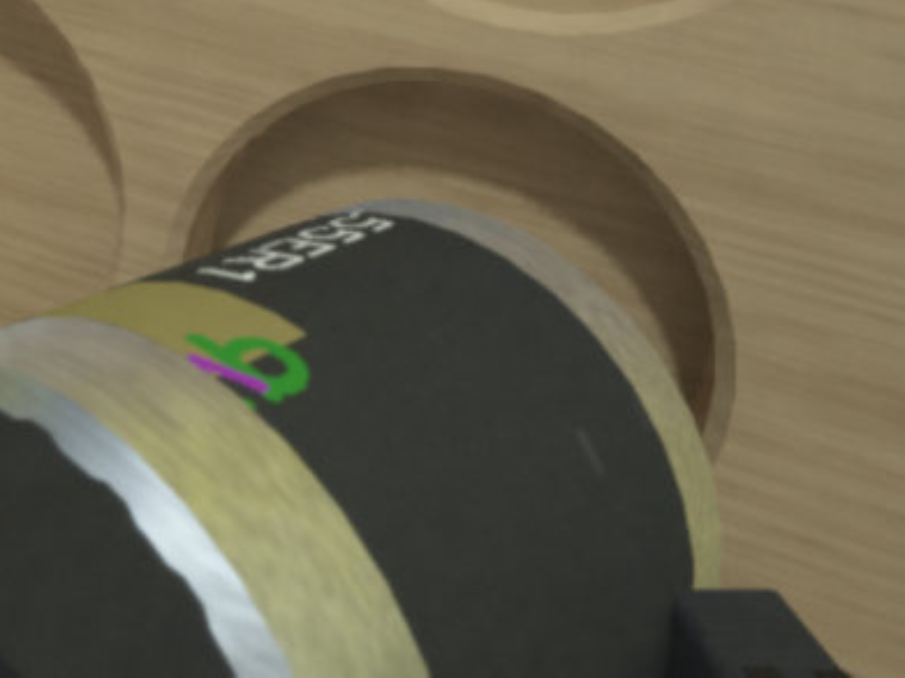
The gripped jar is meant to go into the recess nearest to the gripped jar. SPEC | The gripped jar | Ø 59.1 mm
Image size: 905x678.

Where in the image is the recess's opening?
(419, 346)
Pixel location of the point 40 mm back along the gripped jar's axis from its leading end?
(203, 629)
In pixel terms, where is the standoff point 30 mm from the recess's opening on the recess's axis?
(362, 468)
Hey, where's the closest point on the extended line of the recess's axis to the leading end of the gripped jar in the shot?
(394, 400)
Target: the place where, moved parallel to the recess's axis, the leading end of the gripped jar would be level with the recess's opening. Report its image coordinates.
(463, 399)
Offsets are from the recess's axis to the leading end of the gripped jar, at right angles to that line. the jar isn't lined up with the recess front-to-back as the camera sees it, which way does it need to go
forward, toward the camera
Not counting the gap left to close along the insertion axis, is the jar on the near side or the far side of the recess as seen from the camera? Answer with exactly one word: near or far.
far
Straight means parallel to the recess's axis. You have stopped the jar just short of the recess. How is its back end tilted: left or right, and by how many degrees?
Left, 20°
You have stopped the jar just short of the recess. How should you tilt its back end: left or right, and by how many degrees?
Right, 20°
